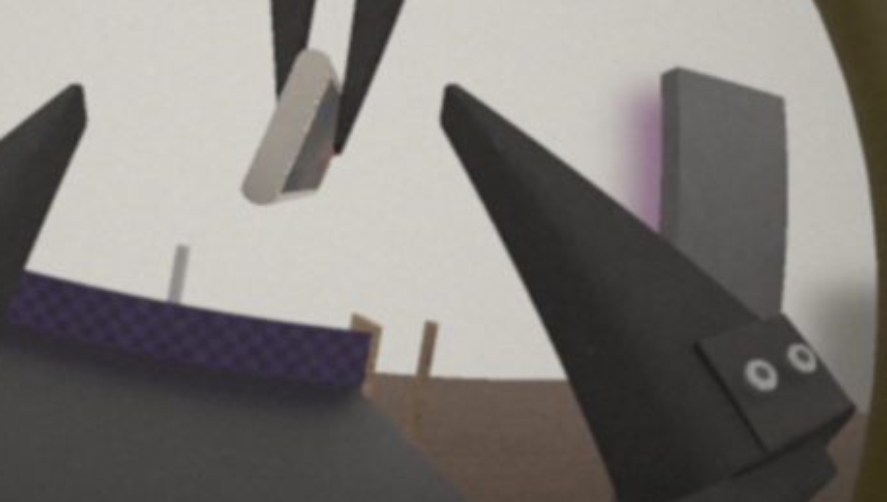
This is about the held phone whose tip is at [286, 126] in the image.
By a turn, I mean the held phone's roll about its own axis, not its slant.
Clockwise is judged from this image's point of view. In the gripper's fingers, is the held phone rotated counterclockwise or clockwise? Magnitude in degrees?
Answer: 17° clockwise
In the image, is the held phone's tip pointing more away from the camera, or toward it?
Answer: toward
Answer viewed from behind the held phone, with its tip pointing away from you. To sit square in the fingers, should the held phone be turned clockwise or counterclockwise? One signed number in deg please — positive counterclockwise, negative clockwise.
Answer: -17
